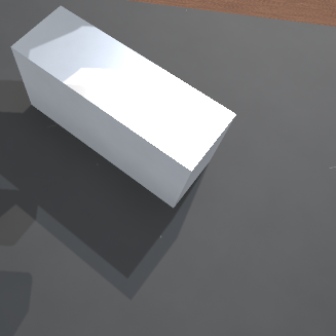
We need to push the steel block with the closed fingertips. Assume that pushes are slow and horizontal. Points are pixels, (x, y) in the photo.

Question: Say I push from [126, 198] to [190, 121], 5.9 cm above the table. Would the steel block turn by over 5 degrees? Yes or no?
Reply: Yes
